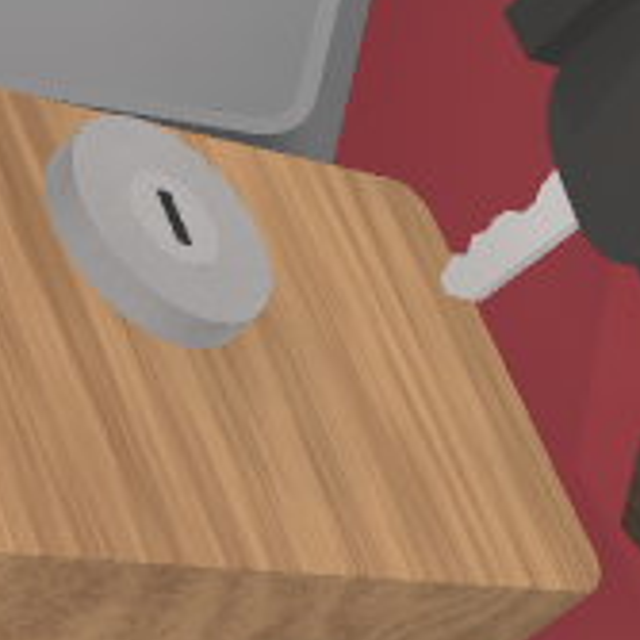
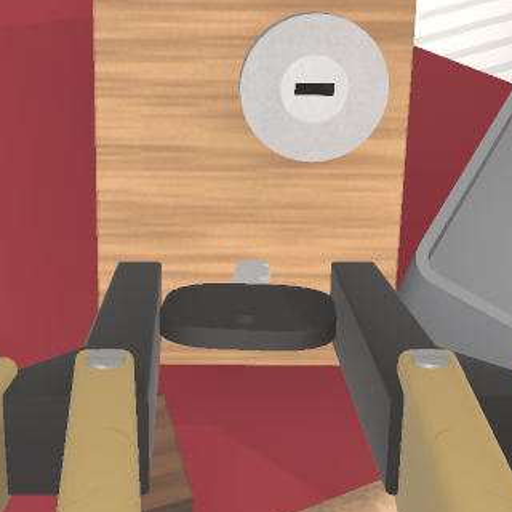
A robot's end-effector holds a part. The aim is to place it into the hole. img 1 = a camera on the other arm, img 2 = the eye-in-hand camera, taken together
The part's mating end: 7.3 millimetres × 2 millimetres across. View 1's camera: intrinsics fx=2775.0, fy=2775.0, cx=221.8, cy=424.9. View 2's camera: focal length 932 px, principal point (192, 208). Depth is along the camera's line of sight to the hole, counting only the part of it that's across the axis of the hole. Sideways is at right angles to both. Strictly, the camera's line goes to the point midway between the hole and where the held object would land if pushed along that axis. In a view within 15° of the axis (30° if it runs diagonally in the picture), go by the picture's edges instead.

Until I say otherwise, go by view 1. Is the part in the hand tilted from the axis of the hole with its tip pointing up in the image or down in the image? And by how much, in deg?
Up, 2°
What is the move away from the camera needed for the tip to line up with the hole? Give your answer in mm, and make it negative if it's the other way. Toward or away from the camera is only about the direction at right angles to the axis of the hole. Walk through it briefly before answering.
Tip at (448, 286), hole at (173, 217)
Gap along the axis ≈ 9.0 mm
Pushed straight in, it lands at (397, 329)
Its miss has a component of 93.9 px away from the camera
Scale that way ≈ 4.25 px/mm
Offset = 93.9 / 4.25 = 22.1 mm
Answer: -22.1
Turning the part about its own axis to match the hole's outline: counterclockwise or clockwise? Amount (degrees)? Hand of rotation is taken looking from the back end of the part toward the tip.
Clockwise, 1°
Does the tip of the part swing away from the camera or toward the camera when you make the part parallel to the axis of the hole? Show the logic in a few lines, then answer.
If it were straight, the part would be seen about 63° from end-on
It's seen about 55° from end-on
Its back end leans 63 - 55 = 8° toward the camera, so its tip points away from the camera
Answer: Toward
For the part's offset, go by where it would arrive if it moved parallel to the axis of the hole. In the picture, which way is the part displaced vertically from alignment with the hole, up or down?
Down
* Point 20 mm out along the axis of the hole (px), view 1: (290, 109)
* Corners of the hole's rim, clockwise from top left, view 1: (154, 188), (169, 191), (193, 246), (178, 243)
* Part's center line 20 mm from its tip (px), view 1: (564, 198)
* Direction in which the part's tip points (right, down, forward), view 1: [-0.60, 0.46, 0.65]
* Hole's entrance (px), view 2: (314, 89)
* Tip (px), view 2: (256, 264)
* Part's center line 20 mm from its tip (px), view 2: (252, 290)
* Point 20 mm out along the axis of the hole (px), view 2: (329, 105)
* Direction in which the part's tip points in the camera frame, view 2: [0.10, -0.16, 0.98]
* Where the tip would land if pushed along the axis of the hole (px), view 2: (253, 250)
